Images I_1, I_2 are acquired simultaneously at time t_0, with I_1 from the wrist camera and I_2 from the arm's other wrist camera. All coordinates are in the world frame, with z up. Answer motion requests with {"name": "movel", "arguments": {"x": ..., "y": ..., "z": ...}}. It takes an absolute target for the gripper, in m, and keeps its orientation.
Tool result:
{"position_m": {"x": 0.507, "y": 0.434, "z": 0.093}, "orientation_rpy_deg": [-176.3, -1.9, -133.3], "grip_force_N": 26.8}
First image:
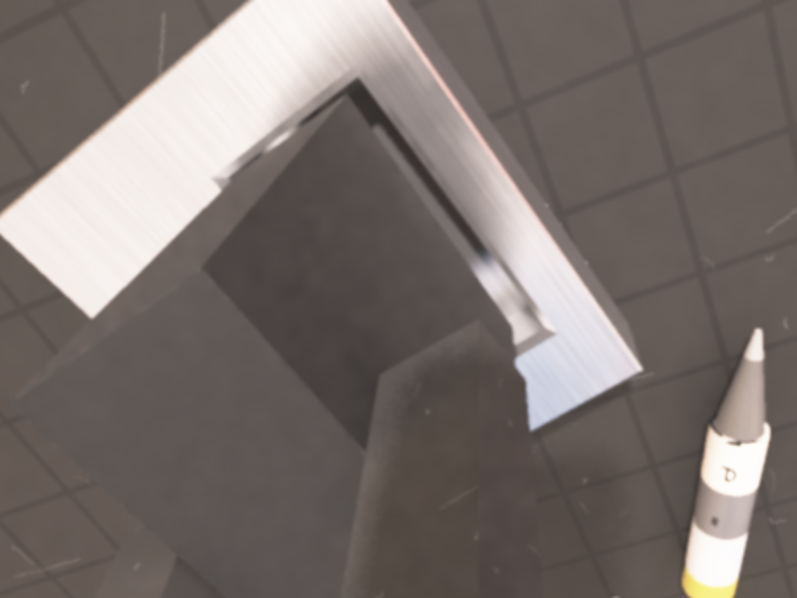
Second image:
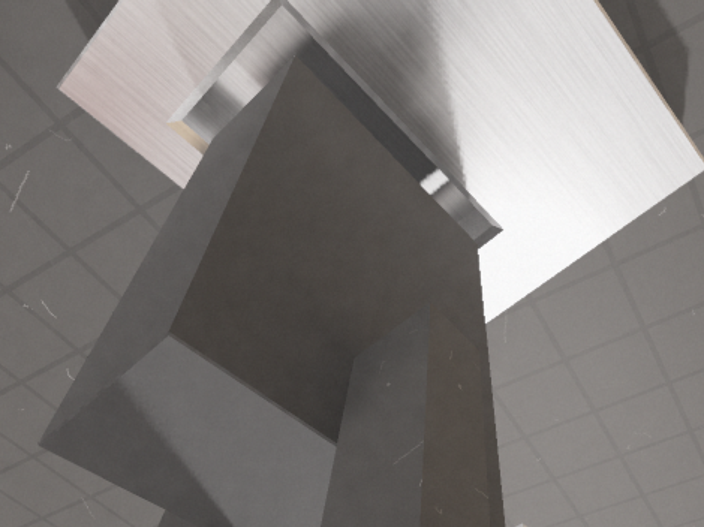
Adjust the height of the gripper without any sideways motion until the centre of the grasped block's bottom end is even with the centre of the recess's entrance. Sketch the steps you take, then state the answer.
Now at {"x": 0.507, "y": 0.434, "z": 0.093}
Move by {"x": 0.000, "y": 0.000, "z": -0.002}
x: 0.507 + 0.000 = 0.507
y: 0.434 + 0.000 = 0.434
z: 0.093 - 0.002 = 0.091
Final answer: {"name": "movel", "arguments": {"x": 0.507, "y": 0.434, "z": 0.091}}
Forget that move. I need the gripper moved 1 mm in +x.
{"name": "movel", "arguments": {"x": 0.508, "y": 0.434, "z": 0.093}}
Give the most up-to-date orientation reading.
[-176.3, -1.9, -133.3]
